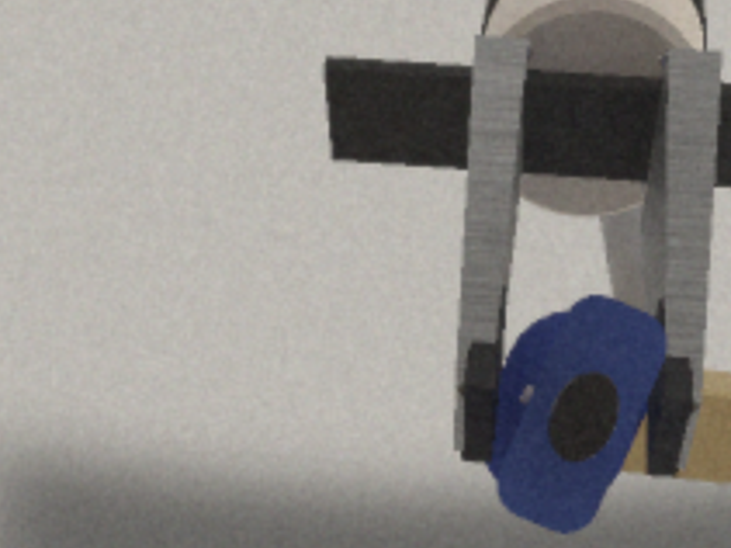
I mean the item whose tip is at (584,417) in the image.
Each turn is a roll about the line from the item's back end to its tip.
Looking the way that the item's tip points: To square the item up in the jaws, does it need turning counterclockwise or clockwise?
Clockwise
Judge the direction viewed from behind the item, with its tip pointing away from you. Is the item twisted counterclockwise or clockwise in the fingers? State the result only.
Counterclockwise
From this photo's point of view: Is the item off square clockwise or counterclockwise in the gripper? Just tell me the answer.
Clockwise
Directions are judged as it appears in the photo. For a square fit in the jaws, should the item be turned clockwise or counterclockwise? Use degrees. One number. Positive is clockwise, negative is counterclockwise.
-18
